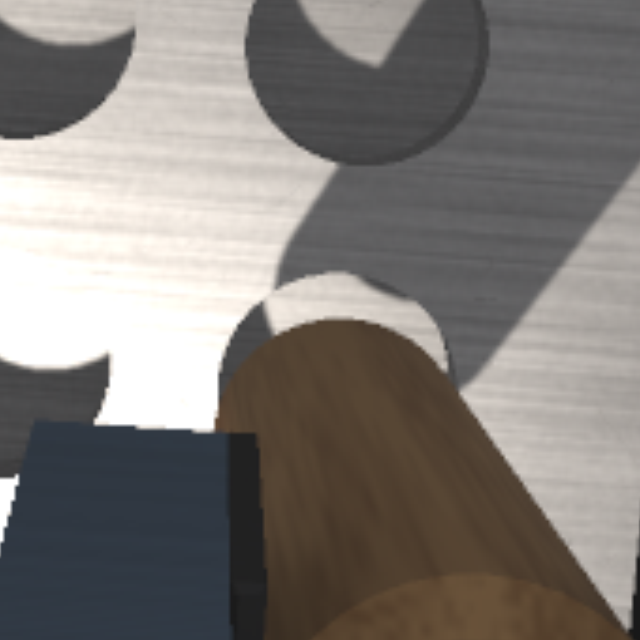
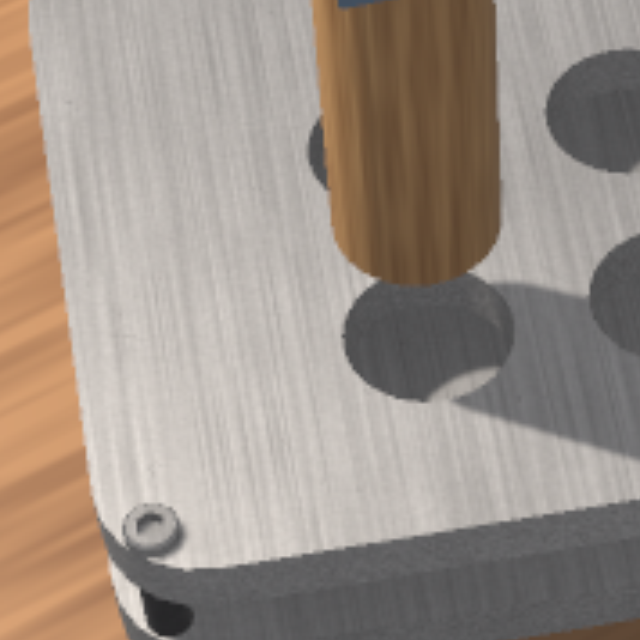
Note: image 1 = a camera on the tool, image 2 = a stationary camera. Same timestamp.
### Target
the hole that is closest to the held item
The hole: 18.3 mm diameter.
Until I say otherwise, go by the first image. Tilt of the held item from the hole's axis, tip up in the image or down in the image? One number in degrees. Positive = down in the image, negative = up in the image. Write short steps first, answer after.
Tip at (336, 437)
30 mm back along its center line: (377, 543)
If it were straight, that would be at (367, 554)
The difference has a component of 11.0 px up in the image
At about 17.22 px/mm, that's 11.0 / 17.22 = 0.6 mm
Its back end leans asin(0.6 / 30) = 1° that way, so its tip points down in the image
Final answer: 1
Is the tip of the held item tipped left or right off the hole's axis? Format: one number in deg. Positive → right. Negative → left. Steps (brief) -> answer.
Tip at (336, 437)
30 mm back along its center line: (377, 543)
If it were straight, that would be at (367, 554)
The difference has a component of 9.8 px right
At about 17.75 px/mm, that's 9.8 / 17.75 = 0.6 mm
Its back end leans asin(0.6 / 30) = 1° that way, so its tip points left
Final answer: -1
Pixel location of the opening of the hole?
(336, 391)
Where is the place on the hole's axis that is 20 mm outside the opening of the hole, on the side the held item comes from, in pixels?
(353, 450)
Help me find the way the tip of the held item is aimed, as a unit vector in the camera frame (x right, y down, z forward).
[0.04, -0.09, 0.99]
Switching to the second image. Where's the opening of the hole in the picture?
(428, 333)
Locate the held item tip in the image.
(417, 231)
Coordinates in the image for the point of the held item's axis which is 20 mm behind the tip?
(409, 102)
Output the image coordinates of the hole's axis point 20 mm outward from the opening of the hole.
(416, 211)
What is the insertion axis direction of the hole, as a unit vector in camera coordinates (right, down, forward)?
[0.00, 0.57, 0.82]
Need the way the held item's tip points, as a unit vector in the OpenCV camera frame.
[-0.03, 0.56, 0.83]
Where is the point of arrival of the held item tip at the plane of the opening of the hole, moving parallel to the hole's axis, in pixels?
(426, 326)
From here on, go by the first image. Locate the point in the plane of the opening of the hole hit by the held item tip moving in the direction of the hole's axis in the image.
(325, 391)
